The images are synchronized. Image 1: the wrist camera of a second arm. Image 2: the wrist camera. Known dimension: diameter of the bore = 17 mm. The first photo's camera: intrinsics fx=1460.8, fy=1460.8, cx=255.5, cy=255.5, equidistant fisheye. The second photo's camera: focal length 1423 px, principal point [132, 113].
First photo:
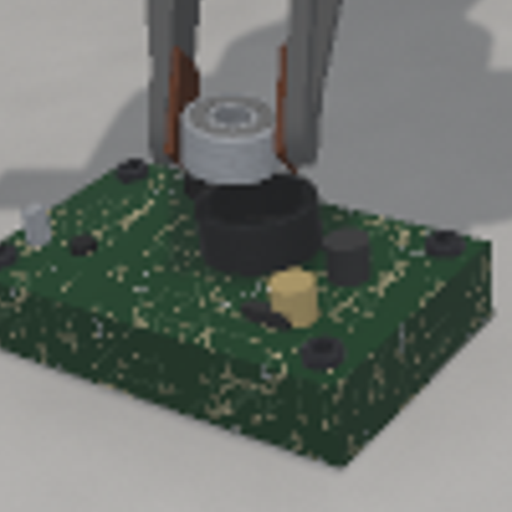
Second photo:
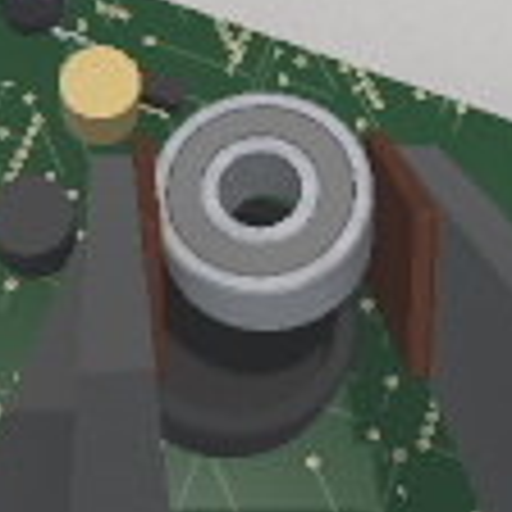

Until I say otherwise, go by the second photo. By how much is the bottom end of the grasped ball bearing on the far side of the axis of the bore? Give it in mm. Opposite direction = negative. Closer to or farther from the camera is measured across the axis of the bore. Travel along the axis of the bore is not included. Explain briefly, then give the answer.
The second photo: leading end at [266, 230], bore at [232, 310]
The first photo: leading end at [231, 159], bore at [255, 196]
Let g be the gap along the axis, d the offset away from the second photo's camera, and s the offset to the right in the second photo
s ≈ 0.9 mm
In the second photo it looks 6.6 mm out along the axis: 0.29 g + 0.96 d - 0.01 s = 6.6
In the first photo it looks 6.5 mm out along the axis: 0.89 g - 0.37 d + 0.25 s = 6.5
Solving: g = 8.8 mm, d = 4.2 mm
Answer: 4.2
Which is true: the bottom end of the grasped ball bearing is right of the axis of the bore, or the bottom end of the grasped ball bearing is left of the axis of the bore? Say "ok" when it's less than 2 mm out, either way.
ok
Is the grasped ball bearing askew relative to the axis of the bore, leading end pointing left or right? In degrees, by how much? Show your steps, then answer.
Leading end at [266, 230]
10 mm back along its center line: [257, 177]
If it were straight, that would be at [280, 183]
The difference has a component of 23.5 px left
At about 14.29 px/mm, that's 23.5 / 14.29 = 1.6 mm
Its rear end leans asin(1.6 / 10) = 9° that way, so its leading end points right
Answer: right, 9°
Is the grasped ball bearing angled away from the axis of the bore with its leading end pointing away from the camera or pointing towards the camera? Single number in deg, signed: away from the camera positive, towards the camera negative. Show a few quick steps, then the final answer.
Leading end at [266, 230]
10 mm back along its center line: [257, 177]
If it were straight, that would be at [280, 183]
The difference has a component of 0.9 px away from the camera
At about 13.06 px/mm, that's 0.9 / 13.06 = 0.1 mm
Its rear end leans asin(0.1 / 10) = 1° that way, so its leading end points towards the camera
Answer: -1
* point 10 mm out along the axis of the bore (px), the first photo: [248, 142]
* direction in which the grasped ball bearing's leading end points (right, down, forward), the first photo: [-0.03, 0.83, 0.56]
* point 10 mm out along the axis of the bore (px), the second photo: [242, 272]
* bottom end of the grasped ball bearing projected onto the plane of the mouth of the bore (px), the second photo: [256, 265]
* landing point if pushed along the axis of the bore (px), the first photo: [237, 207]
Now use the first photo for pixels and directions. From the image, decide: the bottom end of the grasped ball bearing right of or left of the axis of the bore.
left
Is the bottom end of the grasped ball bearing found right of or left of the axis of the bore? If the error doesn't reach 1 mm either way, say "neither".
left
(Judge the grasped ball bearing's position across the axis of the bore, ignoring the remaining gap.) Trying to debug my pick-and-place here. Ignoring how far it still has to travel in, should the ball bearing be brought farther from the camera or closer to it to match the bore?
Farther
